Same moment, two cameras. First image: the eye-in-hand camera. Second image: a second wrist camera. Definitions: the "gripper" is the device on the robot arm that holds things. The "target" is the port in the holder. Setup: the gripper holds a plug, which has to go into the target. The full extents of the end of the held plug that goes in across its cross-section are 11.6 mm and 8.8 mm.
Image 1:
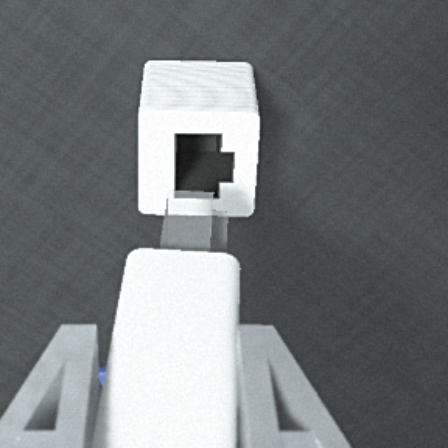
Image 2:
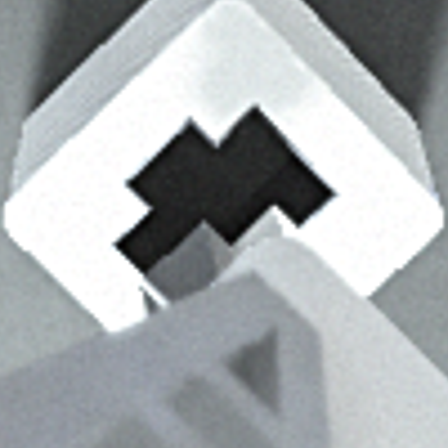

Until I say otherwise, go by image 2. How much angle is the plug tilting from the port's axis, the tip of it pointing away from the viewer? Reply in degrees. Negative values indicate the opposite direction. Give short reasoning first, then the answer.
If it were straight, the plug would be seen about 20° from end-on
It's seen about 21° from end-on
Its rear end leans 21 - 20 = 1° away from the viewer, so its tip points toward the viewer
Final answer: -1

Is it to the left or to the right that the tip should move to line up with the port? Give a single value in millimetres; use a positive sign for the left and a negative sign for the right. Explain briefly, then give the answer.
Tip at (240, 317), port at (223, 219)
Gap along the axis ≈ 15.3 mm
Pushed straight in, it lands at (236, 232)
Its miss has a component of 12.7 px to the right
Scale that way ≈ 16.37 px/mm
Offset = 12.7 / 16.37 = 0.8 mm
Final answer: +0.8

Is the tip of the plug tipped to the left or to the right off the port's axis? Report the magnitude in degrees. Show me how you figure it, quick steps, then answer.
Tip at (240, 317)
10 mm back along its center line: (259, 382)
If it were straight, that would be at (242, 382)
The difference has a component of 16.3 px to the right
At about 19.19 px/mm, that's 16.3 / 19.19 = 0.8 mm
Its rear end leans asin(0.8 / 10) = 5° that way, so its tip points to the left
Final answer: Left, 5°

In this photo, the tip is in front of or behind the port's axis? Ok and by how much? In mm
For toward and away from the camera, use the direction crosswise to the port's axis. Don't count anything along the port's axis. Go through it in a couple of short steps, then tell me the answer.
Image 2: tip at (240, 317), port at (223, 219)
Image 1: tip at (190, 221), port at (197, 166)
Let g be the gap along the axis, d the offset away from image 2's camera, and s the offset to the right in image 2
s ≈ 0.8 mm
In image 2 it looks 5.4 mm out along the axis: 0.3 g + 0.95 d - 0.01 s = 5.4
In image 1 it looks 8.1 mm out along the axis: 0.53 g - 0.59 d + 0.61 s = 8.1
Solving: g = 15.3 mm, d = 0.9 mm
Final answer: Behind, 0.9 mm
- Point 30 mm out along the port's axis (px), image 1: (198, 286)
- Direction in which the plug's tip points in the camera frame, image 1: [0.09, -0.50, 0.86]
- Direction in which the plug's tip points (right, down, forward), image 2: [-0.11, -0.46, 0.88]
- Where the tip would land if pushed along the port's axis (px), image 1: (190, 166)

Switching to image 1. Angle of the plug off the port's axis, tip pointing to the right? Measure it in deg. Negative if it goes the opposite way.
+4

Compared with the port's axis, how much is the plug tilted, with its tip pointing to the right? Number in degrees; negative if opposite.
+4

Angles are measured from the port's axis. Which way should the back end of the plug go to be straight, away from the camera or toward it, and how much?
Toward the camera, 3 degrees.

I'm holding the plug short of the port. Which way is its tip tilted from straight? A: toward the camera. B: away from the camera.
A
